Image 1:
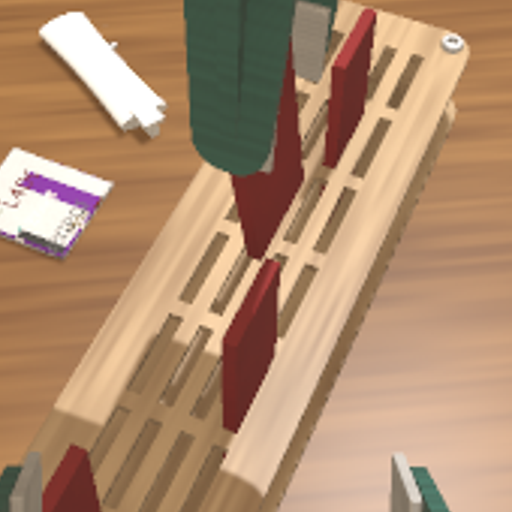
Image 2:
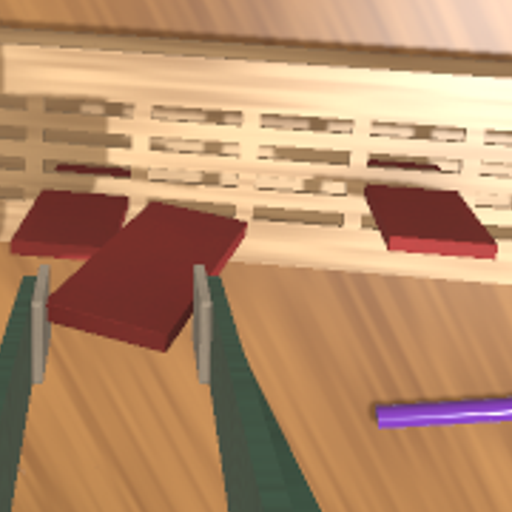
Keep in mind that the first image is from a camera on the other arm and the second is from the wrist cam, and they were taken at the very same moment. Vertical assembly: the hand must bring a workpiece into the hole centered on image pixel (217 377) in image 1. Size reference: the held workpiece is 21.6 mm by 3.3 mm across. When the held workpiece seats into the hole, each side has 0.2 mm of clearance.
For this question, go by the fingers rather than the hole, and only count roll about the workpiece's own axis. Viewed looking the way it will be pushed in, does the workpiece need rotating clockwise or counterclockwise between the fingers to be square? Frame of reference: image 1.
counterclockwise
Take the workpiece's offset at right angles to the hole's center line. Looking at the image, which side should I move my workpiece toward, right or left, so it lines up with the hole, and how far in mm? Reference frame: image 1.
Left, 12 mm
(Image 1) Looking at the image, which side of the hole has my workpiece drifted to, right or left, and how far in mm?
Right, 12 mm
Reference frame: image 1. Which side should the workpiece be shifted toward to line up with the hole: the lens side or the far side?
the lens side
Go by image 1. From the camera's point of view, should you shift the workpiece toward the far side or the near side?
The near side
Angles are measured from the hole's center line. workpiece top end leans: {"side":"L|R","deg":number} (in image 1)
{"side":"L","deg":5}
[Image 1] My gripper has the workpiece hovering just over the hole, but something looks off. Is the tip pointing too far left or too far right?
Too far right.
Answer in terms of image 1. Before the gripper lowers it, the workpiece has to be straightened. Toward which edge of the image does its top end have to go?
Right
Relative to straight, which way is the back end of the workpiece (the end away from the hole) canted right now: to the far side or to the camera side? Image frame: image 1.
Camera side
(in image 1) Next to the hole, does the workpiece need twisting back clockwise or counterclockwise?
counterclockwise
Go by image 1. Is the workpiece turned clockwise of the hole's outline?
Yes.
